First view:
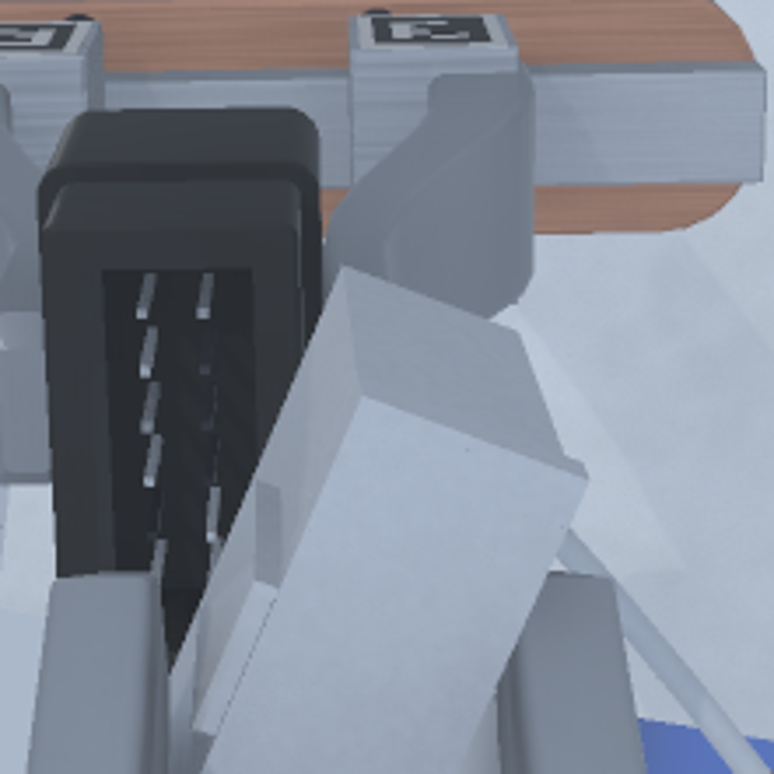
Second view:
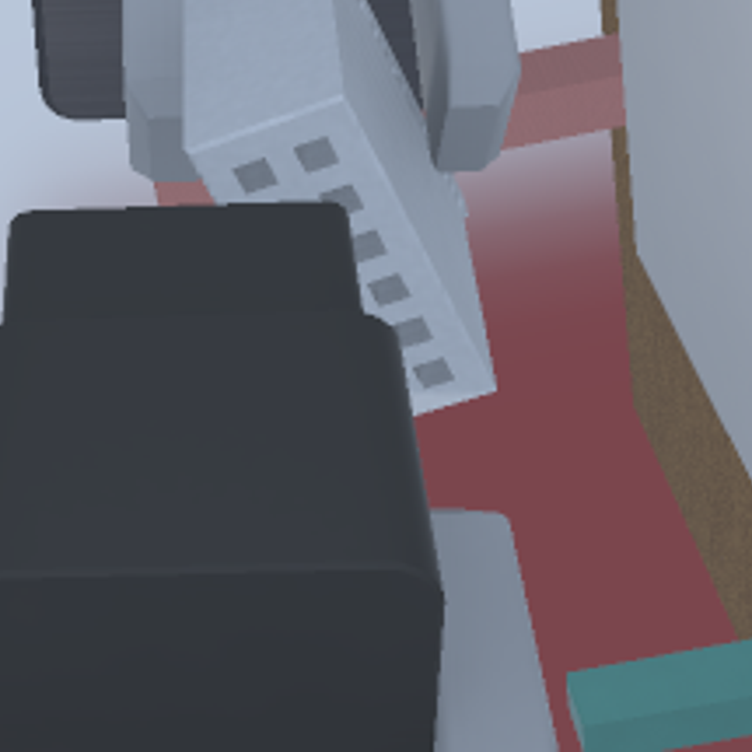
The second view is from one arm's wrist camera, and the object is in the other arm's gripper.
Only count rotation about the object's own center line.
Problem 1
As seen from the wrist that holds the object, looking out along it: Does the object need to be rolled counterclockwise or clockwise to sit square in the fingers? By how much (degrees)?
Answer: Counterclockwise, 23°
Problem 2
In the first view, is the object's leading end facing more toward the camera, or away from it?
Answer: Away
